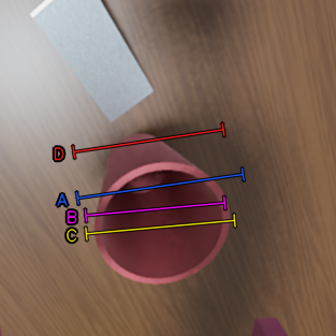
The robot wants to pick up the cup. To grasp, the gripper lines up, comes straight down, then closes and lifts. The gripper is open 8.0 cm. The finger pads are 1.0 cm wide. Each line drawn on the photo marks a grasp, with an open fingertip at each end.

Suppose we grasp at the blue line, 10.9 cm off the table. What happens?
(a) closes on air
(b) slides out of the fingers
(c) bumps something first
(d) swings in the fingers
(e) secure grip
a
